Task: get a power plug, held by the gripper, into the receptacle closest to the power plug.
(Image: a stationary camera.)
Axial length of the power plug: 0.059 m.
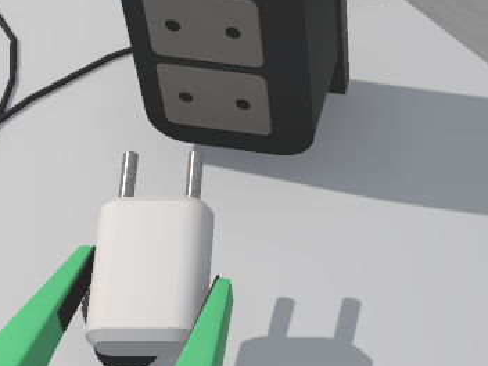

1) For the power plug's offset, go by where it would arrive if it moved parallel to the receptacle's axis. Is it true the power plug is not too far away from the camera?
No

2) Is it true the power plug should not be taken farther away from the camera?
Yes

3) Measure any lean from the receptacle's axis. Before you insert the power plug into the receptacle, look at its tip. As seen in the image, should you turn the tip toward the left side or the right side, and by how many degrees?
The right side, 13 degrees

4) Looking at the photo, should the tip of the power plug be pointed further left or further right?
It should be pointed further right.

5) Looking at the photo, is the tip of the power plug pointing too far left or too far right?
It's pointing too far left.

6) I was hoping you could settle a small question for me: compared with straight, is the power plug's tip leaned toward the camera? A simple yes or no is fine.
Yes
